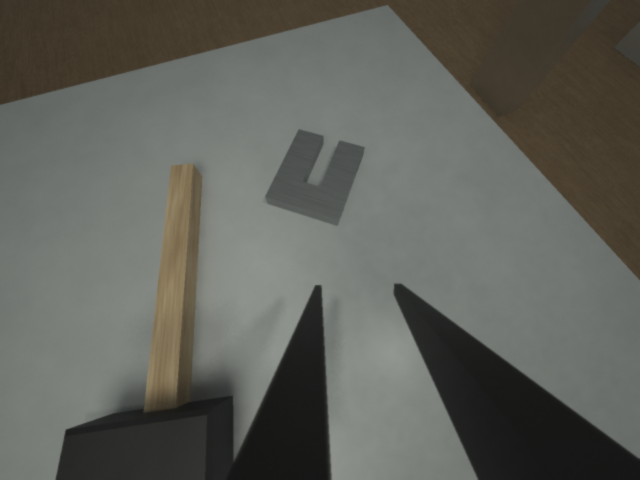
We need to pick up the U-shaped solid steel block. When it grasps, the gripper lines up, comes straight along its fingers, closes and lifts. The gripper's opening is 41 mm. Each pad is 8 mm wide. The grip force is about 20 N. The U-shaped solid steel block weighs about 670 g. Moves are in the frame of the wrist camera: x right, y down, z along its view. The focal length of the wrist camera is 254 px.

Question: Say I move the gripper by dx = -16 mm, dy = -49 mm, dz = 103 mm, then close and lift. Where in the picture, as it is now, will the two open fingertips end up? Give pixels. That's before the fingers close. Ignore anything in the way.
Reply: (304, 218) and (346, 217)

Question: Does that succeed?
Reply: No.

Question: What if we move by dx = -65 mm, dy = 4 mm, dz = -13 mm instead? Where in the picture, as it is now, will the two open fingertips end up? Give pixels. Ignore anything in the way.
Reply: (196, 302) and (276, 301)

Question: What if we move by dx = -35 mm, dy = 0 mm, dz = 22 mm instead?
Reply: (267, 283) and (330, 281)
